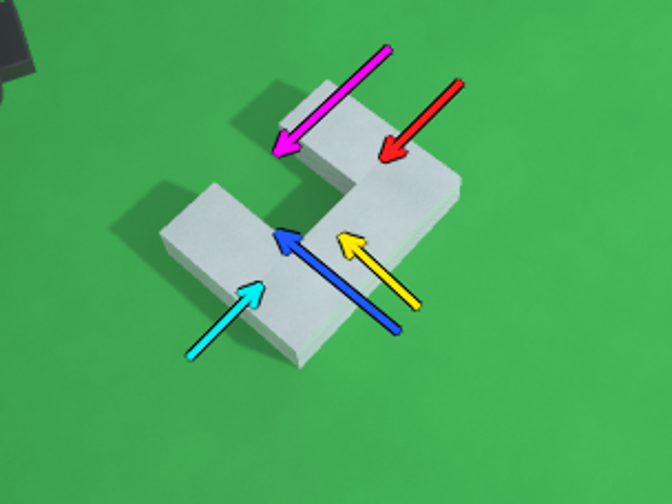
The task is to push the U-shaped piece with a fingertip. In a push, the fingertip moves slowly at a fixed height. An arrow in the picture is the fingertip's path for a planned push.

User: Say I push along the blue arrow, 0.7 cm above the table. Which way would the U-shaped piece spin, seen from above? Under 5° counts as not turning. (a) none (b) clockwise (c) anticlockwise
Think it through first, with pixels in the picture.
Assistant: The push goes from (397, 330) to (278, 233).
In the picture, it goes mostly left.
The center of mass is at (322, 221).
The push's line passes below the center of mass.
Pushing left, below the center of mass, turns it clockwise.
Answer: b
